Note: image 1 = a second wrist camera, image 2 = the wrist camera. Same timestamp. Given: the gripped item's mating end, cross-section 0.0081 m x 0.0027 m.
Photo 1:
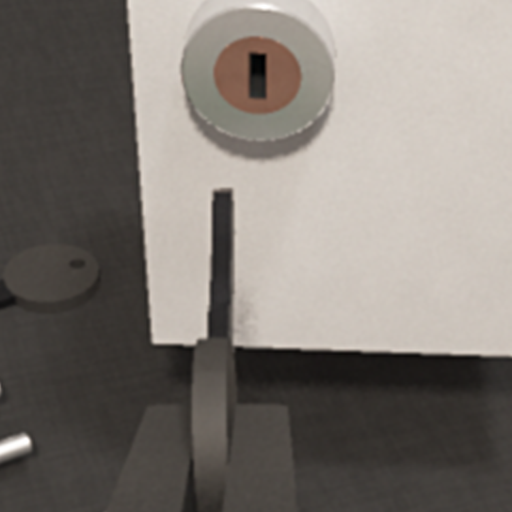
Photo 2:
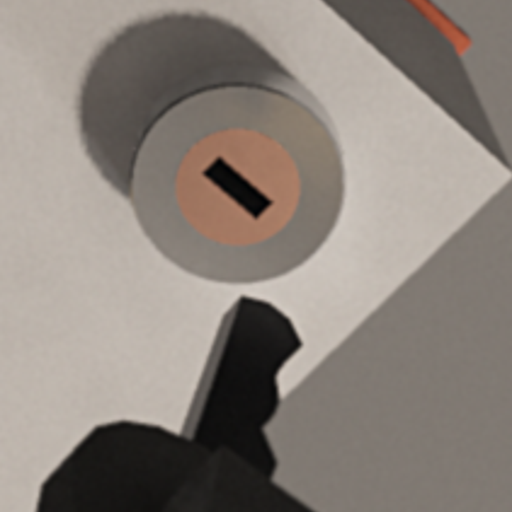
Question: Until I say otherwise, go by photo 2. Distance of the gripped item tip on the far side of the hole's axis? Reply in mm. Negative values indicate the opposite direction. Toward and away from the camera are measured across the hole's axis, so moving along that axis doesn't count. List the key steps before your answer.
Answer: Photo 2: tip at [270, 320], hole at [237, 187]
Photo 1: tip at [223, 194], hole at [257, 76]
Let g be the gap along the axis, d the offset away from photo 2's camera, and s the offset to the right in photo 2
s ≈ 3.5 mm
In photo 2 it looks 12.0 mm out along the axis: 0.34 g + 0.94 d - 0.03 s = 12.0
In photo 1 it looks 16.6 mm out along the axis: 0.51 g - 0.63 d - 0.59 s = 16.6
Solving: g = 36.3 mm, d = -0.2 mm
=> -0.2
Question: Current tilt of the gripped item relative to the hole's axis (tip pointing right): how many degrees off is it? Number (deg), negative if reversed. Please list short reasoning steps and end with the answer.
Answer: Tip at [270, 320]
20 mm back along its center line: [242, 417]
If it were straight, that would be at [271, 426]
The difference has a component of 29.6 px left
At about 12.64 px/mm, that's 29.6 / 12.64 = 2.3 mm
Its tail end leans asin(2.3 / 20) = 7° that way, so its tip points right
=> 7
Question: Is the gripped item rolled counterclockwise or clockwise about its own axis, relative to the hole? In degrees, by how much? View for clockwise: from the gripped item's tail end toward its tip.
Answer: Counterclockwise, 3°
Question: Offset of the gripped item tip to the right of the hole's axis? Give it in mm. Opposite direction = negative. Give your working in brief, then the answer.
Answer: Tip at [270, 320], hole at [237, 187]
Gap along the axis ≈ 36.4 mm
Pushed straight in, it lands at [268, 185]
Its miss has a component of 31.1 px right
Scale that way ≈ 8.83 px/mm
Offset = 31.1 / 8.83 = 3.5 mm
=> 3.5
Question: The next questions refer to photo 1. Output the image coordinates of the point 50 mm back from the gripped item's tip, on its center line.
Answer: [216, 486]
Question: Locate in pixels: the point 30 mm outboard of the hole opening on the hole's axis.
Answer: [245, 183]
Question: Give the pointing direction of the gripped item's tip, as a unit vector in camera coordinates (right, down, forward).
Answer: [-0.05, -0.75, 0.66]
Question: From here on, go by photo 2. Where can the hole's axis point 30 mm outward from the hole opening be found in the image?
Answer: [233, 294]
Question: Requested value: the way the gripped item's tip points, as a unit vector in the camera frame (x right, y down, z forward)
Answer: [0.12, -0.33, 0.94]
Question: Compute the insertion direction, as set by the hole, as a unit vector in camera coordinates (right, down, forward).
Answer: [0.00, -0.36, 0.93]
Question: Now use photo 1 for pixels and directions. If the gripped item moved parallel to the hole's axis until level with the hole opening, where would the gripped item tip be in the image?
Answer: [240, 62]
